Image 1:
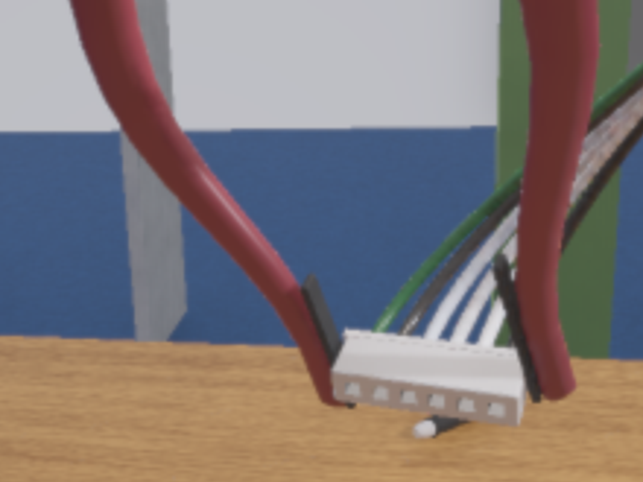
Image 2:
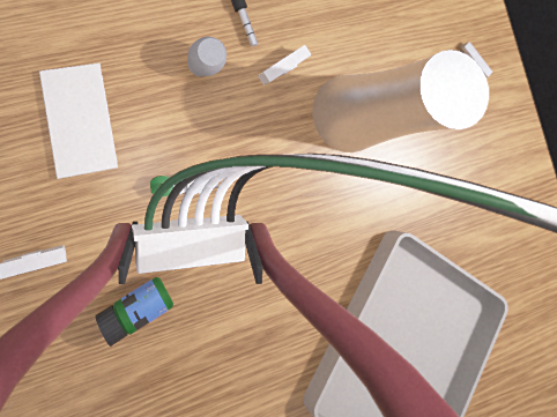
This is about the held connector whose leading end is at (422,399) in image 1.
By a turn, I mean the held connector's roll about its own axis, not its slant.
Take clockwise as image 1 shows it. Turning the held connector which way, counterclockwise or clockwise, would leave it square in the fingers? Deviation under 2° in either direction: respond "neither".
counterclockwise

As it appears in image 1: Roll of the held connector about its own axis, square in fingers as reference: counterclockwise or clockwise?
clockwise

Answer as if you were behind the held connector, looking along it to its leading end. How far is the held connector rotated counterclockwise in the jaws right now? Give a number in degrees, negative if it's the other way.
13.2
